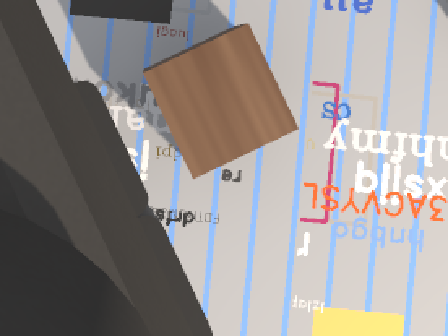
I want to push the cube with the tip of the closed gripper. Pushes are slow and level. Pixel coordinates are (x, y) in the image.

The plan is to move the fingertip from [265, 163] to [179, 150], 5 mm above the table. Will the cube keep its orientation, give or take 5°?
No
